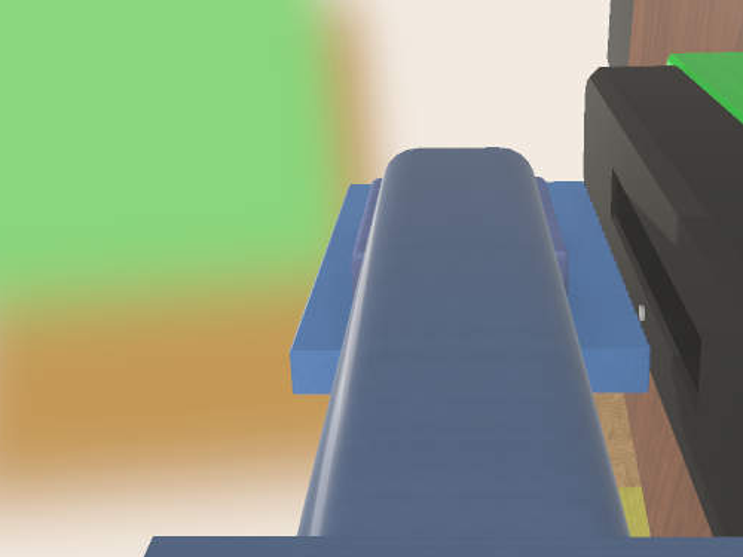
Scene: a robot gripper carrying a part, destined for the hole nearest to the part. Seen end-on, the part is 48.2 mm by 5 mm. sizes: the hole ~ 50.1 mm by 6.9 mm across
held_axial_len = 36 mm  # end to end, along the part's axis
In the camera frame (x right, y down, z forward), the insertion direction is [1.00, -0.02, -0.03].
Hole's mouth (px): [645, 263]
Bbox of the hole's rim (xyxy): [611, 172, 699, 403]
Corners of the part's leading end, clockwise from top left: [583, 181], [651, 347], [649, 392], [583, 211]
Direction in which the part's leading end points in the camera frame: [1.00, -0.02, -0.03]
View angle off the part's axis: 80.9°

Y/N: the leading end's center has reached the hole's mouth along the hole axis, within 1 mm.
No
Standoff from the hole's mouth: 0.46 cm
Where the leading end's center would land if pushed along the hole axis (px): [646, 264]
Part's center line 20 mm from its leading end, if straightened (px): [451, 266]

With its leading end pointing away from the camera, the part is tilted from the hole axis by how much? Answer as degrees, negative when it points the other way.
0.0

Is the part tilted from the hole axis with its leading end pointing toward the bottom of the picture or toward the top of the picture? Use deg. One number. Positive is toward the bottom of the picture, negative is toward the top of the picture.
0.1
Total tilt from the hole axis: 0.1°
